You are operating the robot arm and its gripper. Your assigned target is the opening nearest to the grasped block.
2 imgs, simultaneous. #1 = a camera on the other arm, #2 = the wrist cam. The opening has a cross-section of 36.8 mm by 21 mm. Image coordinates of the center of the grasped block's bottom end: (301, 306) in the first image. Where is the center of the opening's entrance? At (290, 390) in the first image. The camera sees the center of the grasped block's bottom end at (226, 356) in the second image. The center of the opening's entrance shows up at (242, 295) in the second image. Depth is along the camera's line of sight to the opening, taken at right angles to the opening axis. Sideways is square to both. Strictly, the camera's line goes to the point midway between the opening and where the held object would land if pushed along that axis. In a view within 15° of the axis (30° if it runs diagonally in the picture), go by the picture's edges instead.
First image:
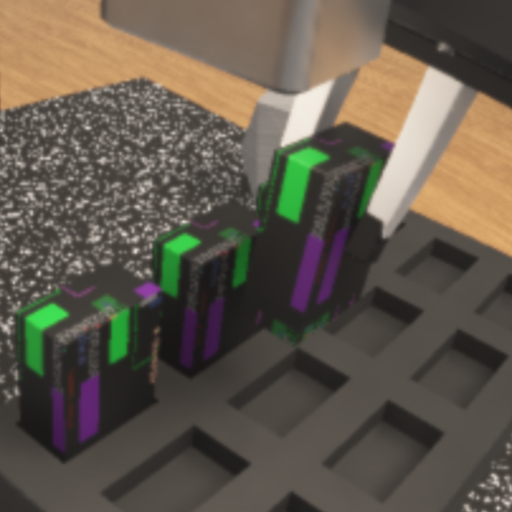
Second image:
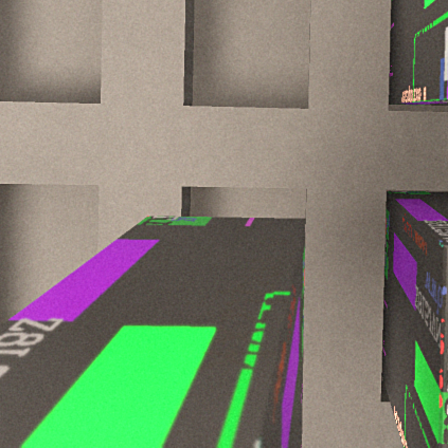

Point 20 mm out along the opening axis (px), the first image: (301, 337)
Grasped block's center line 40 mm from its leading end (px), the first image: (335, 177)
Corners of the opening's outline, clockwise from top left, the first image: (225, 402), (297, 347), (351, 378), (281, 438)
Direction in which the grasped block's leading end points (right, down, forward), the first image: [-0.06, 0.83, 0.56]
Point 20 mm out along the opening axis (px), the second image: (228, 337)
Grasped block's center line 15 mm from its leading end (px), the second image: (199, 425)
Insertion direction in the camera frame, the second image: [-0.06, -0.02, 1.00]
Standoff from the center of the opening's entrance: 31.1 mm
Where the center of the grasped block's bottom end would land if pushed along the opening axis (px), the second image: (248, 285)
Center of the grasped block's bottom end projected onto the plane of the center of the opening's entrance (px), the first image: (284, 391)

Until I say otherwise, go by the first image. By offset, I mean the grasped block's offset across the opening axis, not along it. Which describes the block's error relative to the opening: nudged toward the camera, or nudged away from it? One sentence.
It's nudged toward the camera.

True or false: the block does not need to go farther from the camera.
False

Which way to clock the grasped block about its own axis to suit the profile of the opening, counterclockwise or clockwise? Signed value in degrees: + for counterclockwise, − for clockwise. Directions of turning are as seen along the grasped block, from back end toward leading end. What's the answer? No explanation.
0

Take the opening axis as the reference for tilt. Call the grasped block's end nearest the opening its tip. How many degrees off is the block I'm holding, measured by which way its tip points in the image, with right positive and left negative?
-4°

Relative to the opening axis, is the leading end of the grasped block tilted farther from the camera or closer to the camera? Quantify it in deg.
Closer, 2°
